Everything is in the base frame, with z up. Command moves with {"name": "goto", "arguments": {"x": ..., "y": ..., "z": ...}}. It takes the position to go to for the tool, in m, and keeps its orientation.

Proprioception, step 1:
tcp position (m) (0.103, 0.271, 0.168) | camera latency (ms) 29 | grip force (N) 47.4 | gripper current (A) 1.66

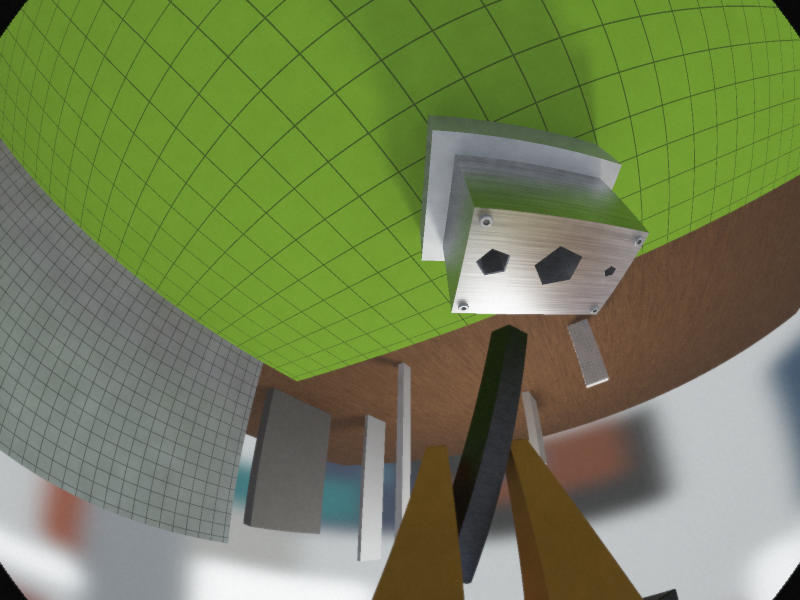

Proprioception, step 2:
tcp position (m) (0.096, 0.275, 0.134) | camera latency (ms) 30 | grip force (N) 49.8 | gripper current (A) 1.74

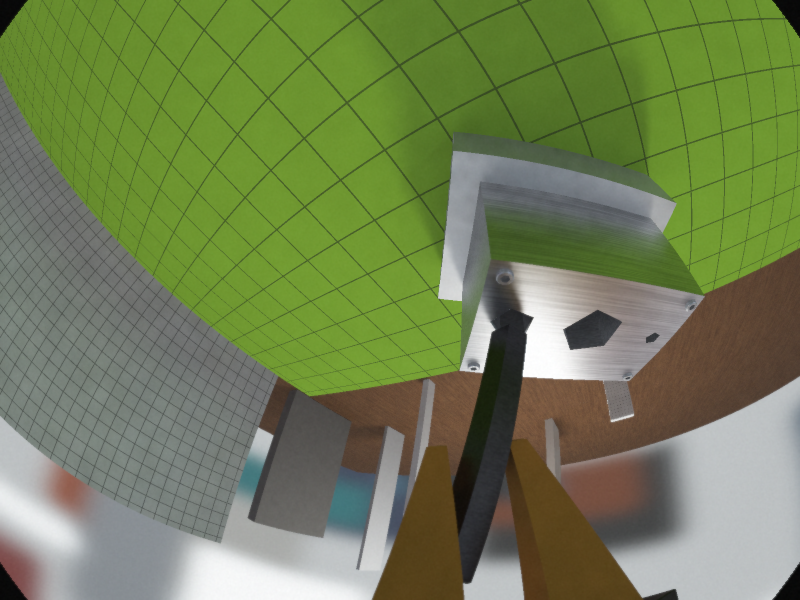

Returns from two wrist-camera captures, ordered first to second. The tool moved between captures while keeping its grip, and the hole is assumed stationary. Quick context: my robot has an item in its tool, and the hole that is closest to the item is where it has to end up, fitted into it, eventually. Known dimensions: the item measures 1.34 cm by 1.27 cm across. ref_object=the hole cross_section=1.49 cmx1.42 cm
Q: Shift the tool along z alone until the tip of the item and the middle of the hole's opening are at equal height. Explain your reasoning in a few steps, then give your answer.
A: Now at (0.096, 0.275, 0.134)
Move by (0.000, 0.000, -0.002)
x: 0.096 + 0.000 = 0.096
y: 0.275 + 0.000 = 0.275
z: 0.134 - 0.002 = 0.132
Final answer: {"name": "goto", "arguments": {"x": 0.096, "y": 0.275, "z": 0.132}}
